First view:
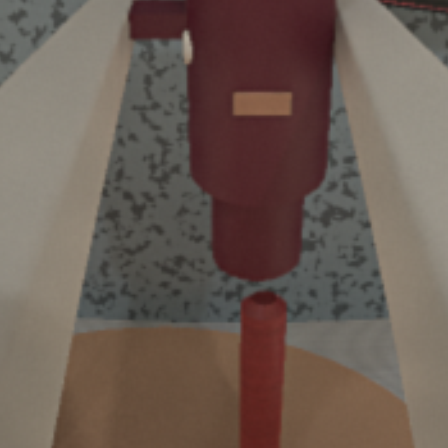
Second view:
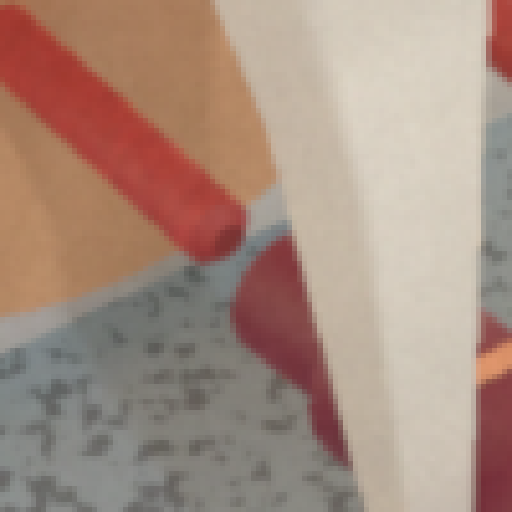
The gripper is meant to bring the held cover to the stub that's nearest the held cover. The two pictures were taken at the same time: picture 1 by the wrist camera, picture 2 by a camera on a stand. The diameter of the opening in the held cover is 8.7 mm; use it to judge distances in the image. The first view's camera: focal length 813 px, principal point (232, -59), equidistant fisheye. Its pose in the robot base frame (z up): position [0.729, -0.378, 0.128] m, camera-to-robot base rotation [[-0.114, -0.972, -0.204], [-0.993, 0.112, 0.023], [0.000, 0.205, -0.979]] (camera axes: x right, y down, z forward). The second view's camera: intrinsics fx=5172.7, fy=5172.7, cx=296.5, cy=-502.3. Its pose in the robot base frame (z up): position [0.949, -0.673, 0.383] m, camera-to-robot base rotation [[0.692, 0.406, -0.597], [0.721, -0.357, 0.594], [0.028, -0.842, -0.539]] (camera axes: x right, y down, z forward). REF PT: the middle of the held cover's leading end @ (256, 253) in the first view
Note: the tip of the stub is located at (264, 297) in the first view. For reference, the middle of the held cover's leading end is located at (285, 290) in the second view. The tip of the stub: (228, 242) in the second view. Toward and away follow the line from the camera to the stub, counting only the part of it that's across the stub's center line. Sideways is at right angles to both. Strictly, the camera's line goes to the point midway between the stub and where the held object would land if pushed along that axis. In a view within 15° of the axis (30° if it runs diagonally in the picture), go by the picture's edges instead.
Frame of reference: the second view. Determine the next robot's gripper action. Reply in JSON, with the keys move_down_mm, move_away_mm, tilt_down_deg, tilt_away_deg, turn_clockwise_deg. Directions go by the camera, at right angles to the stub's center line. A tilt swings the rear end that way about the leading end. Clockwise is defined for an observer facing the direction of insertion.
{"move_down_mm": 0.3, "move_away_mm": -2.0, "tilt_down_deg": 4, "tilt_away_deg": 5, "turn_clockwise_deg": 0}
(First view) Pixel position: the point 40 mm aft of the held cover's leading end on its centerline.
(260, 43)
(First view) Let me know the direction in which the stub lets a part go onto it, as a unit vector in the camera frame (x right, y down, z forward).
[0.00, 0.98, 0.20]
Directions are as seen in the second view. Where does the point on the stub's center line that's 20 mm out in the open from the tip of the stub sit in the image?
(340, 344)
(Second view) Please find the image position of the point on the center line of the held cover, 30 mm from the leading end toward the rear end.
(460, 423)
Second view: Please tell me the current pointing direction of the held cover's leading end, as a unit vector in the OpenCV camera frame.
[-0.60, -0.35, 0.72]
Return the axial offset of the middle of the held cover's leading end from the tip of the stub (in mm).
9 mm
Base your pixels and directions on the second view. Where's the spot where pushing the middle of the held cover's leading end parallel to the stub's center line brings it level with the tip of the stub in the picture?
(238, 247)
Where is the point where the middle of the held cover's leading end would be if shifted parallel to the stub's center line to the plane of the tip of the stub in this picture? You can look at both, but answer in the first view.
(255, 293)
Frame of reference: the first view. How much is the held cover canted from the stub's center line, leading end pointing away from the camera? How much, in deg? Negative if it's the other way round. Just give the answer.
6
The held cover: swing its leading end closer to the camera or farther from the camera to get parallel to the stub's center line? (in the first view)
closer
